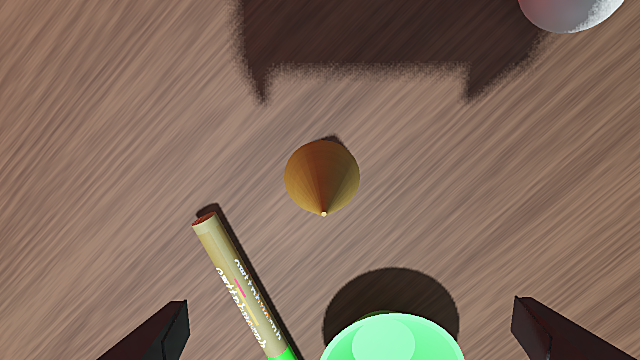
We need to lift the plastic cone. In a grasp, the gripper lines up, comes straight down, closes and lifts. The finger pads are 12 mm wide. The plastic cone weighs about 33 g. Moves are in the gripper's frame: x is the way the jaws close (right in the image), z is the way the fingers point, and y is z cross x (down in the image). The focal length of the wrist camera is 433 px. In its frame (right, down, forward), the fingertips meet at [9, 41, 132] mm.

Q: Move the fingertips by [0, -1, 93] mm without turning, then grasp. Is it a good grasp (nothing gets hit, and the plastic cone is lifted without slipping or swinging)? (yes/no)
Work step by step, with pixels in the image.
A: Open fingertips: [239, 210] and [432, 208]
Their height above the table: 43 mm
Way in: clear.
The fingers overlap it by 21 mm from their tips.
Width at the pads: 16 mm
Once gripped, the pads press on it about 20° from head-on.
Weight: about 33 g
Center of mass: [322, 185], 3 mm horizontally from the middle of where it's gripped
The pads can hold that.
Answer: yes
